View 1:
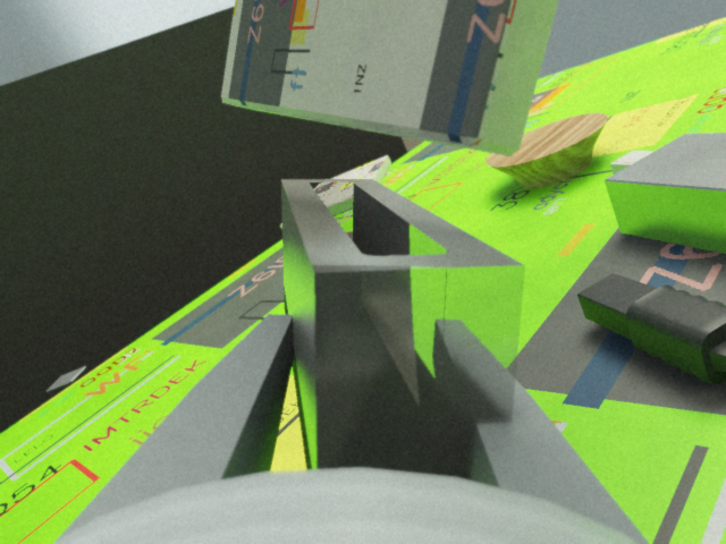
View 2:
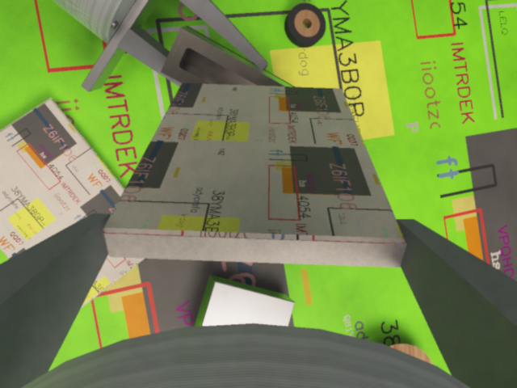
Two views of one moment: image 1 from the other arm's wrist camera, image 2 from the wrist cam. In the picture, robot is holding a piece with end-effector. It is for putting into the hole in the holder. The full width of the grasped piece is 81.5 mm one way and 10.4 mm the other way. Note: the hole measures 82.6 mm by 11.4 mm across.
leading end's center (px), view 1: [332, 123]
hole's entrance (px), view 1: [355, 205]
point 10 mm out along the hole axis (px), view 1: [356, 153]
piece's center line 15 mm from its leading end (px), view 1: [348, 41]
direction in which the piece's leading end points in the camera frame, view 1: [-0.20, 0.96, 0.21]
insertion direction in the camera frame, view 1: [-0.01, 0.97, 0.26]
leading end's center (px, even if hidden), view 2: [261, 94]
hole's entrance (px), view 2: [251, 94]
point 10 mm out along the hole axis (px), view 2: [252, 97]
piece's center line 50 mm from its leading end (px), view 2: [258, 138]
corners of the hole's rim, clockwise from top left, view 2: [186, 46], [320, 120], [309, 137], [177, 66]
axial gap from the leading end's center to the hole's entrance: 15.4 mm
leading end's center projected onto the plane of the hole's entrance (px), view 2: [259, 89]
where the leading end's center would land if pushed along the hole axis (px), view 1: [332, 204]
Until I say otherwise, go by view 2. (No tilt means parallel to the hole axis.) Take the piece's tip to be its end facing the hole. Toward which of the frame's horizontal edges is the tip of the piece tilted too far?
Toward the top edge
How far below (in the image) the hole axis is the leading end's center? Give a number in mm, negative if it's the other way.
-2.4
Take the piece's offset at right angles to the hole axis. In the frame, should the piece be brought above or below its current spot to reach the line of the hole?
Below
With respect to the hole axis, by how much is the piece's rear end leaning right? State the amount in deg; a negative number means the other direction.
-4.9
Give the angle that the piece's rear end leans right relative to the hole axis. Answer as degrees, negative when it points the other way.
-4.9
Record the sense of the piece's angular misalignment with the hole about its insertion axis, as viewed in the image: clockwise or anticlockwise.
anticlockwise
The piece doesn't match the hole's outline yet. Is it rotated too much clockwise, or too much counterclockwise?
It's rotated too much counterclockwise.
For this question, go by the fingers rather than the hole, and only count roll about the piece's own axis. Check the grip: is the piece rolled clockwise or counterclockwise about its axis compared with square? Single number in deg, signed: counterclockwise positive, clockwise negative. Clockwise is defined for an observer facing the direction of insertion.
-0.2
